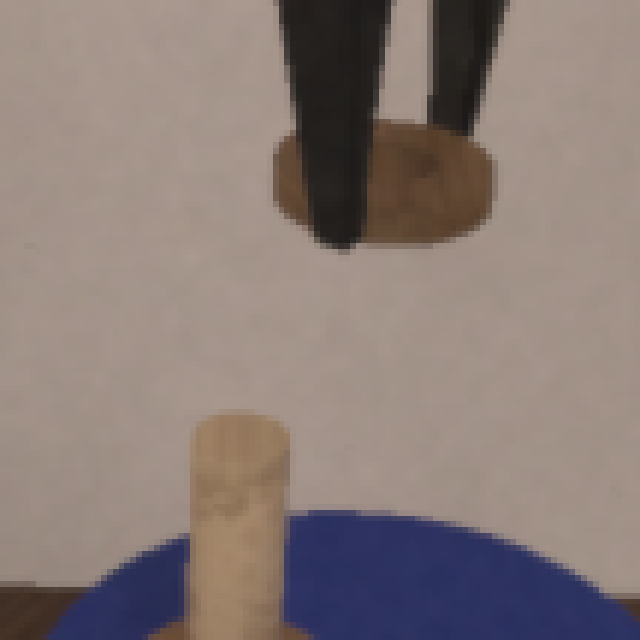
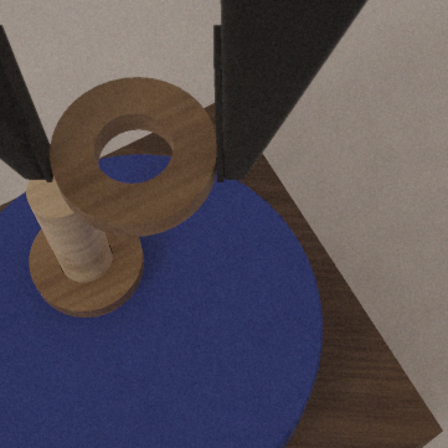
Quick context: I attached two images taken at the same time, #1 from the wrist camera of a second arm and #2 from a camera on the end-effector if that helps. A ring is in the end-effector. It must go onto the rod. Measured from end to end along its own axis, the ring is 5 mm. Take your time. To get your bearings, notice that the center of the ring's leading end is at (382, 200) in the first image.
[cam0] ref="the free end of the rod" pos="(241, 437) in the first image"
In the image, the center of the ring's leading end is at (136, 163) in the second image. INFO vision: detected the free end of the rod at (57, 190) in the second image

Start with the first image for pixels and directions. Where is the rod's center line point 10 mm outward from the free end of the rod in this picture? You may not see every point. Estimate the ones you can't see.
(244, 362)

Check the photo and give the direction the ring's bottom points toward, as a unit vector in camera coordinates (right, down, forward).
[-0.06, 0.87, 0.48]

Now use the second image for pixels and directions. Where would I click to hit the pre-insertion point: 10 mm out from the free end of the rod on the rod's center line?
(46, 165)

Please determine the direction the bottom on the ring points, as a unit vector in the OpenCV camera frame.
[0.00, 0.39, 0.92]

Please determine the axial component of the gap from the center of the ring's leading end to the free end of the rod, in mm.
25.4 mm

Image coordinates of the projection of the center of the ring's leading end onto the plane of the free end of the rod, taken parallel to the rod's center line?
(150, 227)

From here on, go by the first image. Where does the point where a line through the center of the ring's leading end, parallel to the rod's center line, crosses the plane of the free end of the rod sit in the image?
(367, 389)

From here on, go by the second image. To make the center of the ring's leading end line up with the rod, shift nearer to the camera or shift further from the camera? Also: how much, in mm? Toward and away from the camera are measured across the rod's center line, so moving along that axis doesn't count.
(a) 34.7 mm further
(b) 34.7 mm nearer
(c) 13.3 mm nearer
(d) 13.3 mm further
d

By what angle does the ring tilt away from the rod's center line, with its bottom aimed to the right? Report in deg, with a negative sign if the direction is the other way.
0

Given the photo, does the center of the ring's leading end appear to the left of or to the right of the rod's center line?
Right

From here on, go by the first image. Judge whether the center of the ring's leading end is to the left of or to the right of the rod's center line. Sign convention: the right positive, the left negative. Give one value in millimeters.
14.7

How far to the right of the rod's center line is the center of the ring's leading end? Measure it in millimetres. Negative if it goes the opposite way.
14.7

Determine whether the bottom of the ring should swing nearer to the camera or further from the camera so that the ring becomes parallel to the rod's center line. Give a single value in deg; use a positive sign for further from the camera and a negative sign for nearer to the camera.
0
